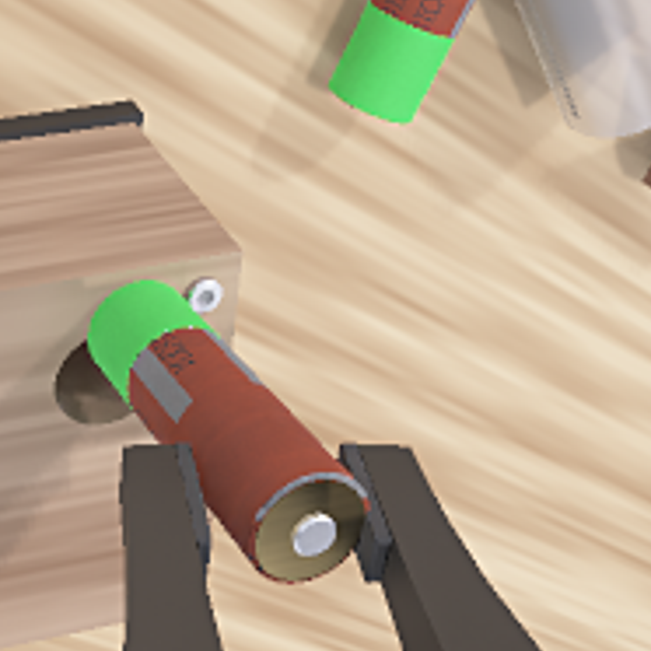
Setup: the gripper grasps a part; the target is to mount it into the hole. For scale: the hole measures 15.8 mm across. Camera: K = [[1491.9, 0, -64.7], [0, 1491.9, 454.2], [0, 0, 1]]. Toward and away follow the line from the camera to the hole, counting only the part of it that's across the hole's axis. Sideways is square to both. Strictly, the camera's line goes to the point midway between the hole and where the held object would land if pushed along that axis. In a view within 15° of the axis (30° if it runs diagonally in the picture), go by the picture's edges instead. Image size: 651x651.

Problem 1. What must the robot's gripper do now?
Swing the part's tail end 3.4 deg left and 4.7 deg away from the camera, pivoting on its tip. Shift the part 7 mm left and 6 mm away from the camera. Then guide it straight in.
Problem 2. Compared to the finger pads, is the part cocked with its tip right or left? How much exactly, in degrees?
Left, 15.2 deg
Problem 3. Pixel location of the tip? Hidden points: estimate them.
(136, 327)
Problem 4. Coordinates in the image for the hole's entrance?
(108, 378)
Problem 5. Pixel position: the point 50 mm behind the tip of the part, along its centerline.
(310, 531)
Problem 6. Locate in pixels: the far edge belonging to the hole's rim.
(132, 413)
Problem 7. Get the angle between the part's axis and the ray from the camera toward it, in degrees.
35.1 deg
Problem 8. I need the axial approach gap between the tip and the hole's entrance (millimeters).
1 mm
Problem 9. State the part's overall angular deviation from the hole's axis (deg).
5.8 deg
